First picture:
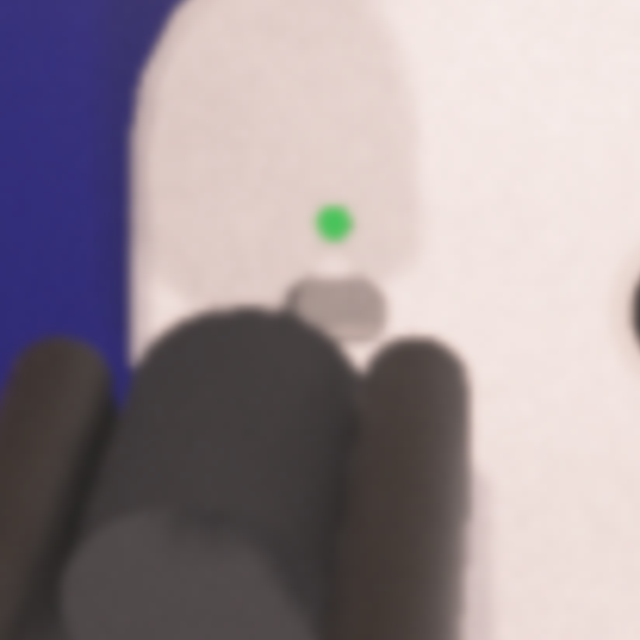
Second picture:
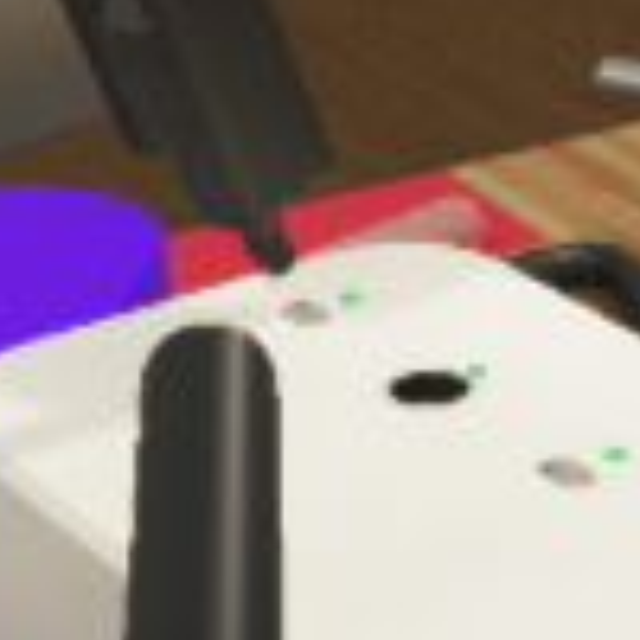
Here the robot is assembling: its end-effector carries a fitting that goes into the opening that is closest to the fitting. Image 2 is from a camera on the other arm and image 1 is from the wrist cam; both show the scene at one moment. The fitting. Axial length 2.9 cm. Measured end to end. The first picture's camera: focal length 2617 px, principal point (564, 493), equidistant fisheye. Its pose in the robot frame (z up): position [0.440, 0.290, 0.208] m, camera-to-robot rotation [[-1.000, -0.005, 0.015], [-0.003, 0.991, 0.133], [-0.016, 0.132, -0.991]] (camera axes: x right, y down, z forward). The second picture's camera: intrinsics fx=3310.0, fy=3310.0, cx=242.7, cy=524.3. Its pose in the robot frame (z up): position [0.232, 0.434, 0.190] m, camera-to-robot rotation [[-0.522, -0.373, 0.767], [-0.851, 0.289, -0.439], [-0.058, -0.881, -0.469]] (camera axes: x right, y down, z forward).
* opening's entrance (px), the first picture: (334, 311)
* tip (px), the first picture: (267, 329)
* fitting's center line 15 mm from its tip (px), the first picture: (234, 462)
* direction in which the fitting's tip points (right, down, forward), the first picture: [0.00, -0.47, 0.89]
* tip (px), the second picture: (277, 265)
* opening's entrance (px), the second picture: (305, 314)
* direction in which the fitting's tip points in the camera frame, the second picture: [0.34, 0.72, 0.60]
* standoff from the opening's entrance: 3.7 mm
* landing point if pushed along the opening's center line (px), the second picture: (279, 304)
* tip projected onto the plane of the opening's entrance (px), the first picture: (276, 324)
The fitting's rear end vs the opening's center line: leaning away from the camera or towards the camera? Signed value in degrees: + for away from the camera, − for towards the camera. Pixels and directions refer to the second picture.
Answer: -11
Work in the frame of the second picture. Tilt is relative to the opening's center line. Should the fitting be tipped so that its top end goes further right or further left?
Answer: right
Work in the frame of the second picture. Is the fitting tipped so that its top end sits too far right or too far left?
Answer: left
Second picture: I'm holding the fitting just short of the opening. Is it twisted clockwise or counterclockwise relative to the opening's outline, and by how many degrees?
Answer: Clockwise, 8 degrees.
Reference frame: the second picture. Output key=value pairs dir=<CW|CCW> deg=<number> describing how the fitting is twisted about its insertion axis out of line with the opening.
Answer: dir=CW deg=8
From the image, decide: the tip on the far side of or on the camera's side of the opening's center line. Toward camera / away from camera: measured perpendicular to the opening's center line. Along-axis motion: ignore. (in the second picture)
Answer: far side
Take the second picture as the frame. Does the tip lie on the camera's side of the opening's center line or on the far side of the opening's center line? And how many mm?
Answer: 2.3 mm to the far side
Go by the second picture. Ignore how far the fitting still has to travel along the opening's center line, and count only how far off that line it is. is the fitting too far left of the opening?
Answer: yes
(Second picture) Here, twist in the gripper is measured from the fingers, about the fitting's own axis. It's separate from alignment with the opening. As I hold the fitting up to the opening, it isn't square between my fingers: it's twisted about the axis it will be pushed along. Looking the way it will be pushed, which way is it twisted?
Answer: Clockwise
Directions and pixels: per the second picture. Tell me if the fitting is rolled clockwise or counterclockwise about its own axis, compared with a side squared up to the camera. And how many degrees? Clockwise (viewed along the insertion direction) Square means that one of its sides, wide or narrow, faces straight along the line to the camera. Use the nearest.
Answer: Unclear from this view: probably between 6° counterclockwise and 53° counterclockwise. A closer look or another angle would help.
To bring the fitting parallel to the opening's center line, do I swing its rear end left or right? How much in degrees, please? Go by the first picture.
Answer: 1° left
